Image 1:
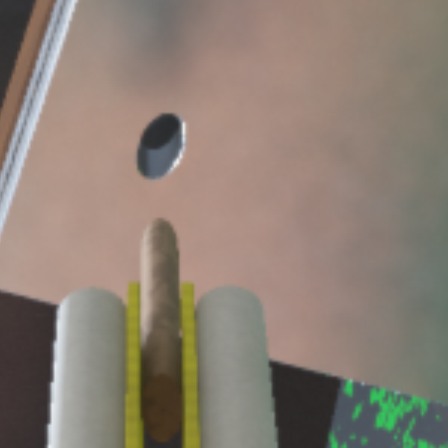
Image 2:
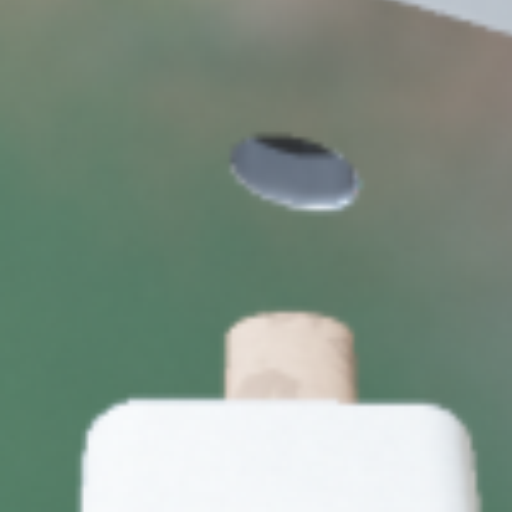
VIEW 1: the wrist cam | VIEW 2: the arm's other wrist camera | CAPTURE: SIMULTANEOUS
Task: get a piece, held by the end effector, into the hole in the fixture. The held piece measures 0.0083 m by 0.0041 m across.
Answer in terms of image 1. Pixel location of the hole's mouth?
[160, 146]
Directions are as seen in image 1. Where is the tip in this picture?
[160, 249]
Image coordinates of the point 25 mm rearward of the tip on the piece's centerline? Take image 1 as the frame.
[162, 390]
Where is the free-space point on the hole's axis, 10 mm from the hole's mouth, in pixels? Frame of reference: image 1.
[161, 190]
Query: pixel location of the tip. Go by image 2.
[290, 339]
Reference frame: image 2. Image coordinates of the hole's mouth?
[294, 172]
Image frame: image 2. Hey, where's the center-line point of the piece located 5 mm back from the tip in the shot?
[291, 383]
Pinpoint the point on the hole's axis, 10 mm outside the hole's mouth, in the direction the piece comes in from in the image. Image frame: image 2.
[296, 247]
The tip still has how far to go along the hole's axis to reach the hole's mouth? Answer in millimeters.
21.7 mm
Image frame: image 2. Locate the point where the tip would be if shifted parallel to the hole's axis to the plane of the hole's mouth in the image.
[286, 169]
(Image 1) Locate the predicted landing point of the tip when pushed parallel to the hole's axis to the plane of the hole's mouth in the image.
[158, 151]
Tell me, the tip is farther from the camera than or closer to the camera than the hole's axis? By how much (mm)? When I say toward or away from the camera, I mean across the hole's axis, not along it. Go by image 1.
Farther, 0.6 mm
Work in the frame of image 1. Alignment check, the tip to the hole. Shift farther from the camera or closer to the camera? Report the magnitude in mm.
Closer, 0.6 mm
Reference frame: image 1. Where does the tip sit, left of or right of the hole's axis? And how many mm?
Left, 0.2 mm
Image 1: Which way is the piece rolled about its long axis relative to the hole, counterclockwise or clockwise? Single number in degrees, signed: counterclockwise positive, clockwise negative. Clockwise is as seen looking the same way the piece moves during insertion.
18
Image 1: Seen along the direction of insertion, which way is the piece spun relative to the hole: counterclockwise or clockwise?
It's spun counterclockwise.
